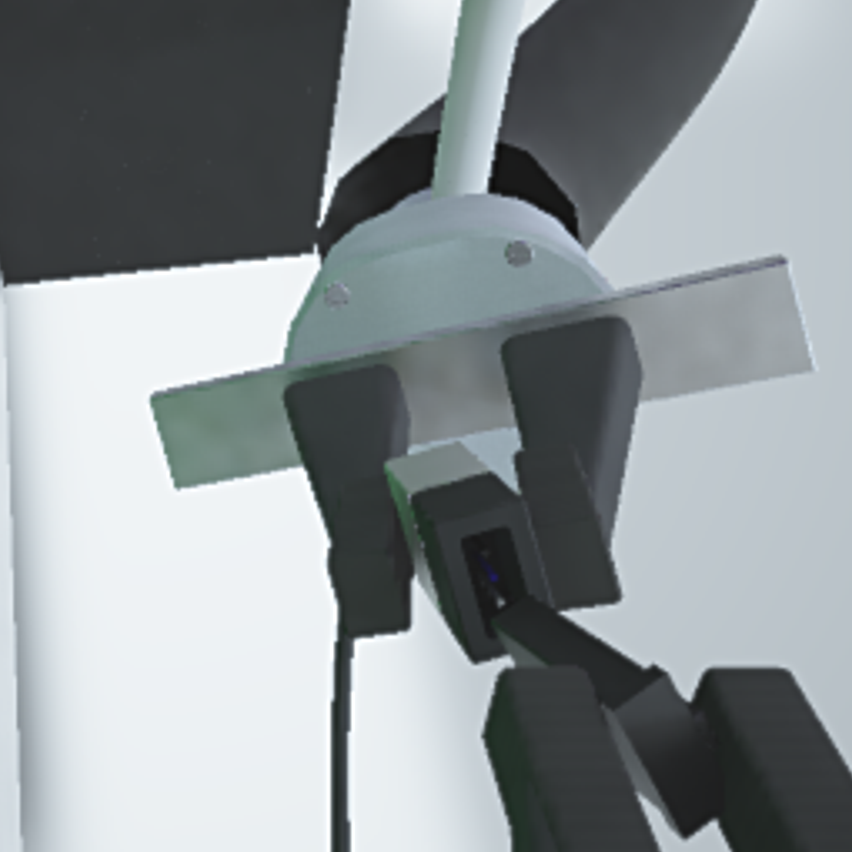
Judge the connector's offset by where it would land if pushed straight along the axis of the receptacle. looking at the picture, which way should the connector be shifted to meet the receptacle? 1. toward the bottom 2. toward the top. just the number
2
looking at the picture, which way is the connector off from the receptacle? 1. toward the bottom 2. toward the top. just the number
1
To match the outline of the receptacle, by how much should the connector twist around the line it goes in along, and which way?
Clockwise, 13°.
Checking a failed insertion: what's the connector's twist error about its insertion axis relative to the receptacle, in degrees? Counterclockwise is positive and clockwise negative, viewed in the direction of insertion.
13°
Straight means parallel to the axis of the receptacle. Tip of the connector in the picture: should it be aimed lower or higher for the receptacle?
higher
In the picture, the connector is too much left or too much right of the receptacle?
Too much right
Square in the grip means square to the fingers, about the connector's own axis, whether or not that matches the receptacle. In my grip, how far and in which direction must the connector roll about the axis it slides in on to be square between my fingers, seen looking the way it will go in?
30° clockwise
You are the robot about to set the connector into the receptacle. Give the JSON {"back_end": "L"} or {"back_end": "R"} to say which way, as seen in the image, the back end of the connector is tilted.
{"back_end": "R"}
